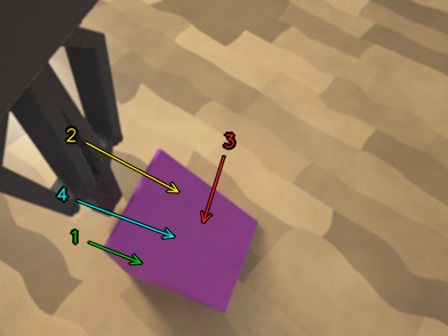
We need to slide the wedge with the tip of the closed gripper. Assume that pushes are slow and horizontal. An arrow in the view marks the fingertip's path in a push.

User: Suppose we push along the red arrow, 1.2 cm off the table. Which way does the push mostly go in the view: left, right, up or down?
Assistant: down

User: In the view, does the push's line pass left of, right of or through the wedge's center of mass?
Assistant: Right of it

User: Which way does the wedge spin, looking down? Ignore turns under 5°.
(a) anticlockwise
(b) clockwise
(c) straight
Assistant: b
